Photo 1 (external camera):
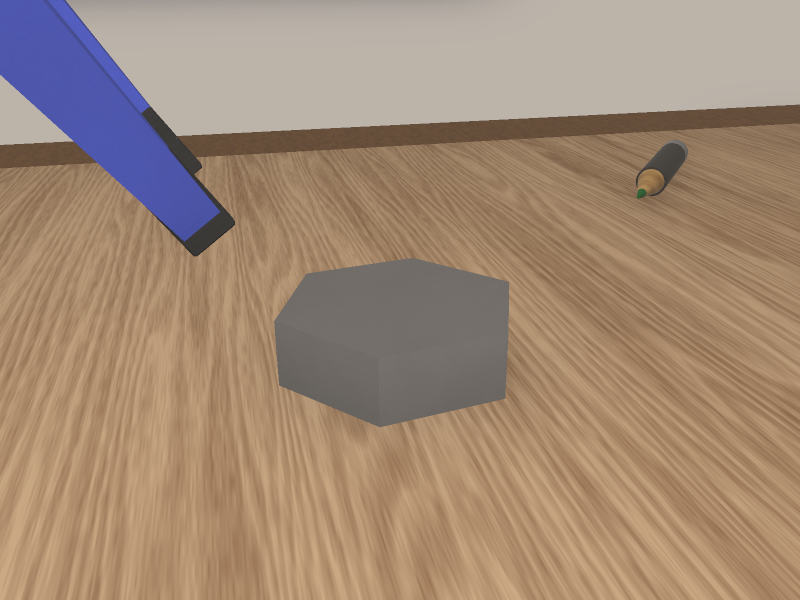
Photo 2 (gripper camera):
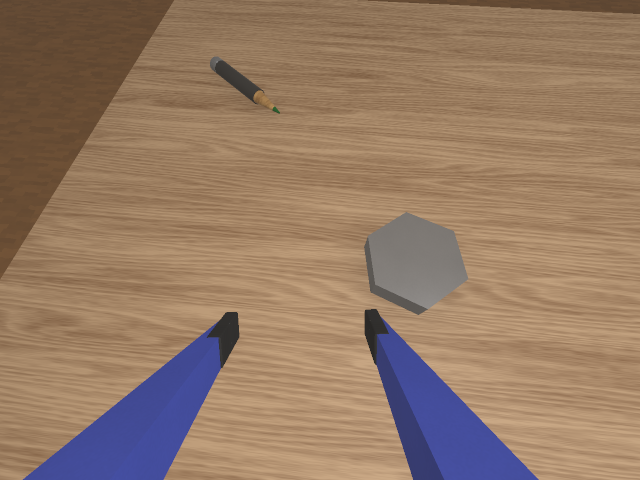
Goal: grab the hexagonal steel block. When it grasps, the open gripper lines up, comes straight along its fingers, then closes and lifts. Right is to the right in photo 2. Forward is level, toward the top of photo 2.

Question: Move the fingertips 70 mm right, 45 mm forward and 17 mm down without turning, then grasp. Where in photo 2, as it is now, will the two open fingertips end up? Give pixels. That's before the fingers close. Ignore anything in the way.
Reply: (360, 259) and (462, 257)

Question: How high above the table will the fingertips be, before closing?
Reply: 13 mm

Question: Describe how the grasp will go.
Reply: It's held firmly, and lifts cleanly.

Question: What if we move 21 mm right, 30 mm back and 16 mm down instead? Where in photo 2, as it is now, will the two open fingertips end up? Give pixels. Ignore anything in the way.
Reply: (278, 386) and (403, 384)

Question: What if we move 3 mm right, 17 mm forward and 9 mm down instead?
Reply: (252, 297) and (365, 295)

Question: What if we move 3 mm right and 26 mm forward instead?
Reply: (249, 278) and (366, 276)

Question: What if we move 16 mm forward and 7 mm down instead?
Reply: (245, 298) and (360, 296)

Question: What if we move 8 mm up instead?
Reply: (234, 322) and (366, 319)

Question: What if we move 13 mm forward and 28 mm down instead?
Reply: (252, 310) and (357, 308)
